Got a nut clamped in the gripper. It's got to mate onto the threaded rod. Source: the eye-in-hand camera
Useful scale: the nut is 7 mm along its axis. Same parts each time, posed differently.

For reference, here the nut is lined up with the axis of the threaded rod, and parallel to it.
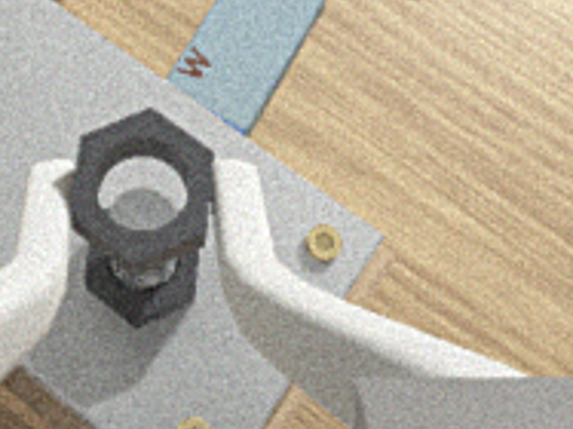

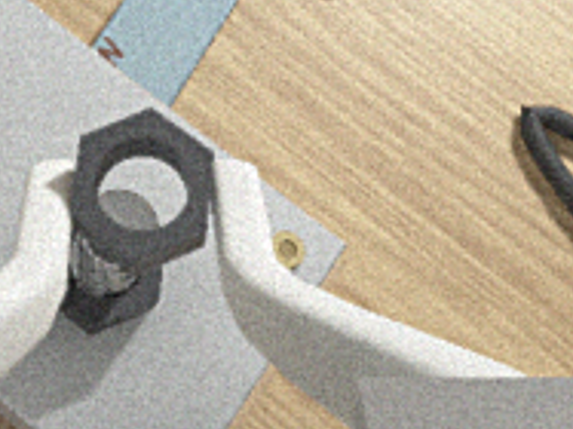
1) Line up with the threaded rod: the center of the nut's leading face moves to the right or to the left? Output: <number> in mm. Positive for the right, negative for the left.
-2.1

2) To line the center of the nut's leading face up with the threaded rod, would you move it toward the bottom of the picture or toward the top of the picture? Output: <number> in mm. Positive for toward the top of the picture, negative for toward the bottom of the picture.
-2.3

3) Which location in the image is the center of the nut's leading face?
(142, 201)

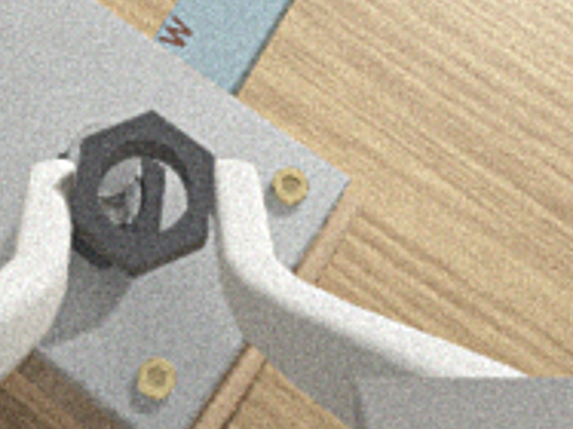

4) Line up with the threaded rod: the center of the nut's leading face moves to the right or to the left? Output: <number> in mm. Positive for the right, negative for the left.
-3.9

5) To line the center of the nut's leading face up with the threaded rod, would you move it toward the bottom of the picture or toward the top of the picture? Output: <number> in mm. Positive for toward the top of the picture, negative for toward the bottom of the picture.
+5.9

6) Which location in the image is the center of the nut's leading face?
(141, 202)

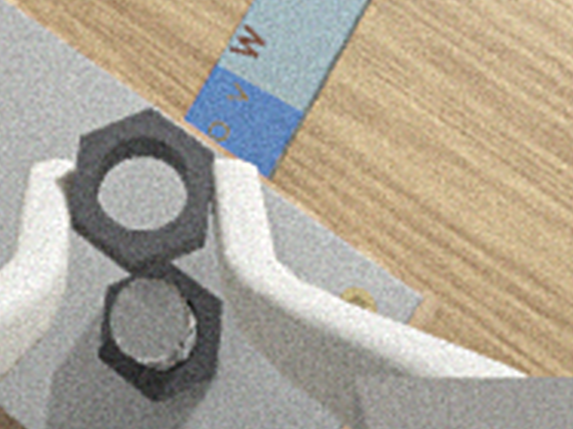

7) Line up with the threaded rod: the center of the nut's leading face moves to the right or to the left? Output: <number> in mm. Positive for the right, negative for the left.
+0.1

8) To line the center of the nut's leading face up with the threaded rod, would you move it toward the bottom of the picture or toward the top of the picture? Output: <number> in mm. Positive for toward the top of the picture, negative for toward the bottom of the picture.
-10.6

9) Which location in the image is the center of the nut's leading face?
(142, 201)

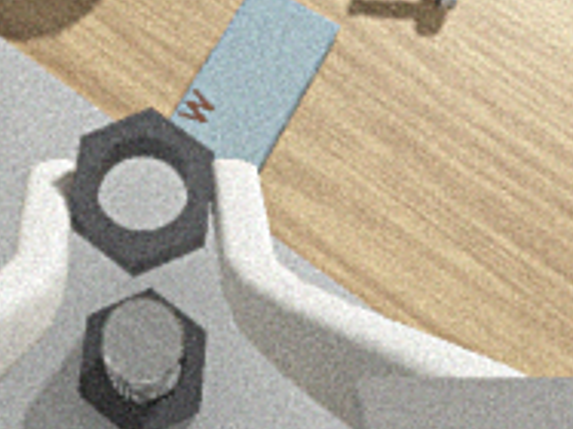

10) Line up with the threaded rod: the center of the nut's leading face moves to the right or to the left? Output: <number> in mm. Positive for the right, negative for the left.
-0.2

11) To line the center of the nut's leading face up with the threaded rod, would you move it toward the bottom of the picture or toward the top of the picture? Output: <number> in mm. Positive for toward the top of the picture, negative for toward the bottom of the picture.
-12.6

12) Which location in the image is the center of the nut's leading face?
(142, 201)

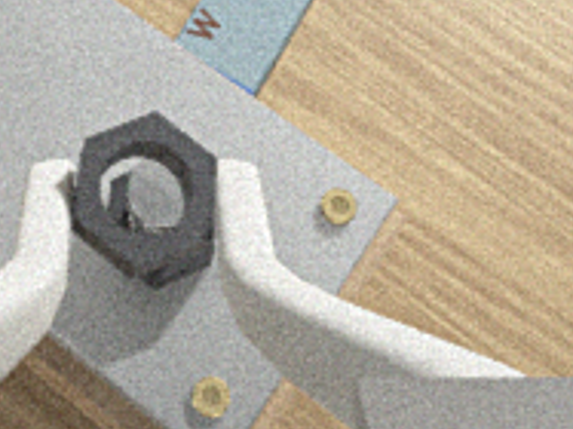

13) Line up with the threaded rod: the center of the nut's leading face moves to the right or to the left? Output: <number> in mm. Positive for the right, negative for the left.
+2.6

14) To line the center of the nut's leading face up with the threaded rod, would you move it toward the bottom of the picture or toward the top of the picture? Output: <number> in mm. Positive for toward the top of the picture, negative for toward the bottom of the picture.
+3.4

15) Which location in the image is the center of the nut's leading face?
(139, 202)

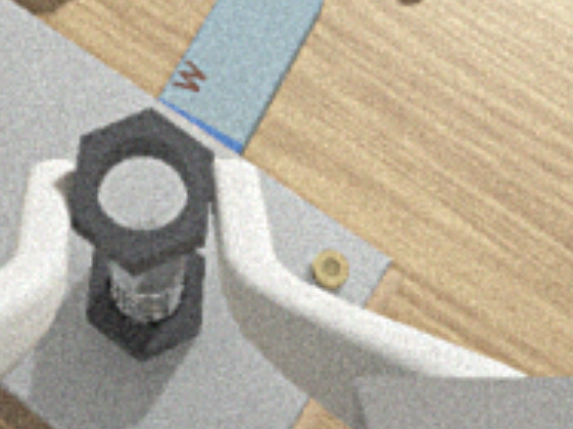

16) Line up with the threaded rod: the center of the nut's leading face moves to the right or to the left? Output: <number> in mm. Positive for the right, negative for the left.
+0.3

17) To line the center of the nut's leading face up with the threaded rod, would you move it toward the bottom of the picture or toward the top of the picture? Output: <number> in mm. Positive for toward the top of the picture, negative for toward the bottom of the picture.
-3.9

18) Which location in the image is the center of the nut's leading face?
(142, 201)
